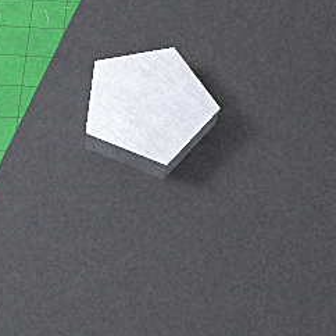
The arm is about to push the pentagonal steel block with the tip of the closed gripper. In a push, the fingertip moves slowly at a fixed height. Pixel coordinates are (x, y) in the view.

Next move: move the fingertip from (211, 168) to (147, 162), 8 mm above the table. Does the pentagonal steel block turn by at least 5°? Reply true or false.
true
